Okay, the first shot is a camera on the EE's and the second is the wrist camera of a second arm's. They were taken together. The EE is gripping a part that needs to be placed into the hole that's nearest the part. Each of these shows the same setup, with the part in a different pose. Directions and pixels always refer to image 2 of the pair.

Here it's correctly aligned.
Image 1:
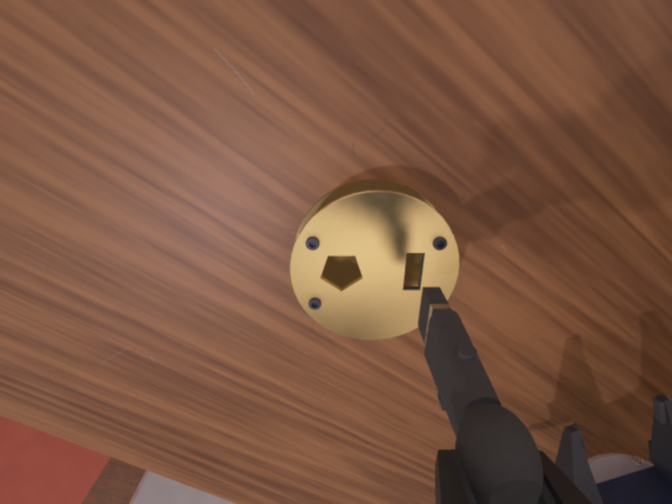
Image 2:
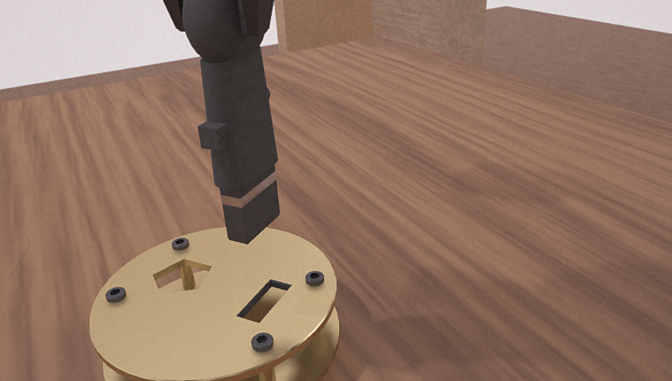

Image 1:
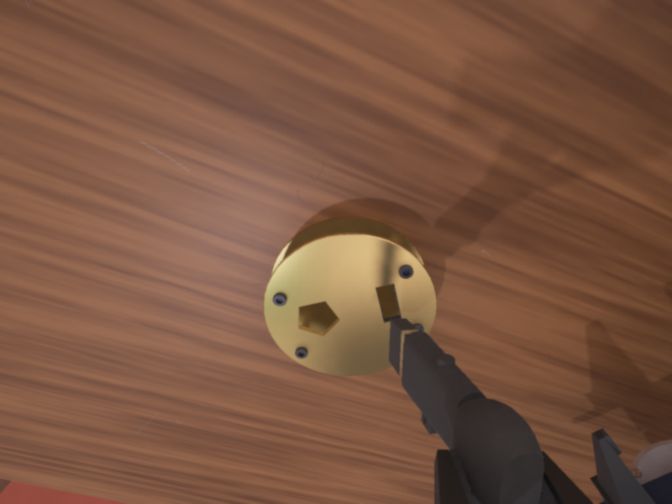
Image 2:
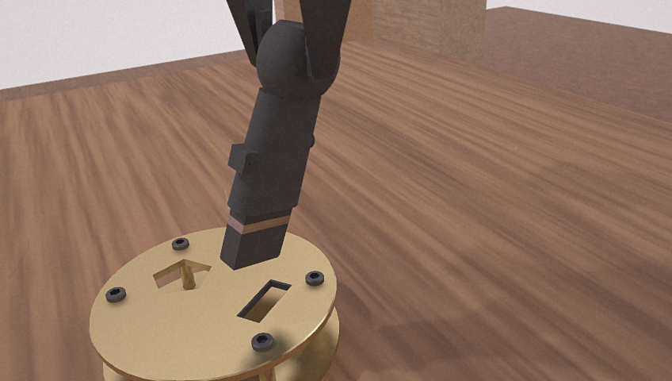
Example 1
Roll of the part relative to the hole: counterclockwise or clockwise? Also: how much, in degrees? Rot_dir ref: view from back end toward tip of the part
16.4° clockwise
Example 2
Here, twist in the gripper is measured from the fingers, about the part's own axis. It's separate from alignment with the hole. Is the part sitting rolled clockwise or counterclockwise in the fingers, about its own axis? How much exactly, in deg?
0.4° clockwise
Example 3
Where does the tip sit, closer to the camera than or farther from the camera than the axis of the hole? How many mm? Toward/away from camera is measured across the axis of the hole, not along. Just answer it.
3.3 mm closer
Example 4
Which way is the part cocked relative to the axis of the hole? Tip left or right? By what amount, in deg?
19.0° left
